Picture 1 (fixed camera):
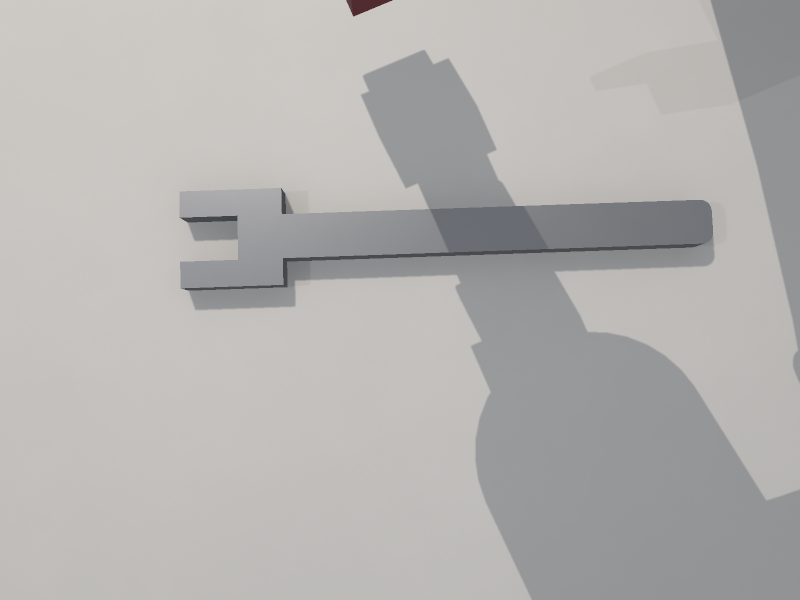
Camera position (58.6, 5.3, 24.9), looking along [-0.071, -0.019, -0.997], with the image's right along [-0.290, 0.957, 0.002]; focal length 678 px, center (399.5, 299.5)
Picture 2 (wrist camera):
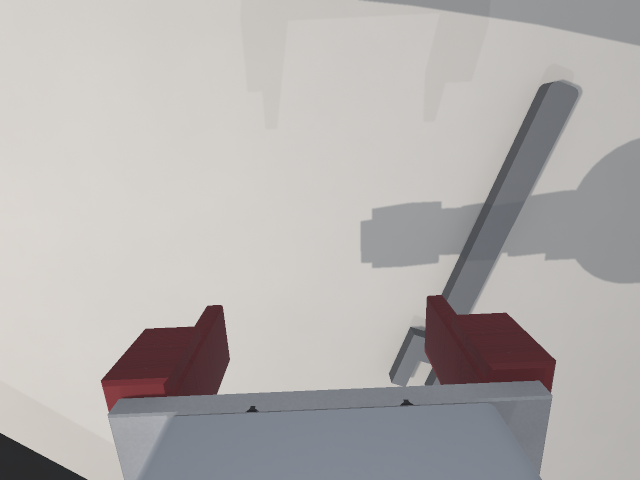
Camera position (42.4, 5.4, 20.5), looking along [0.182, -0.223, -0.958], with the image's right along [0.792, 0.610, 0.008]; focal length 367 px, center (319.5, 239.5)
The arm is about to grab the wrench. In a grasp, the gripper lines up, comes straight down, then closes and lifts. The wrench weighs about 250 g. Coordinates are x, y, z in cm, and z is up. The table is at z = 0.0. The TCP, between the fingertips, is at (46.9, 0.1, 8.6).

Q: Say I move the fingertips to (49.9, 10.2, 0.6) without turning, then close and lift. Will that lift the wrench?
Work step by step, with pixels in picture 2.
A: Open fingertips: (415, 149) and (553, 143)
Their height above the table: 0.6 cm
Way in: a finger hits the wrench at (561, 120).
Answer: No

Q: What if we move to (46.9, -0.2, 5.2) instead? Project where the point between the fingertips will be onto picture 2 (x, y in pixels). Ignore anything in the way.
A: (320, 294)

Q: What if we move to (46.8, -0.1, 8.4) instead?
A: (320, 328)

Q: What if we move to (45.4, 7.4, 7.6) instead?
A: (422, 136)

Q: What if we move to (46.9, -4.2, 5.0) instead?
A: (270, 353)

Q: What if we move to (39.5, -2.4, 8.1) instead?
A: (120, 260)

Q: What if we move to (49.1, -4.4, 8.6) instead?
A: (301, 435)

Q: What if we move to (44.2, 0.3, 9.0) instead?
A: (266, 288)
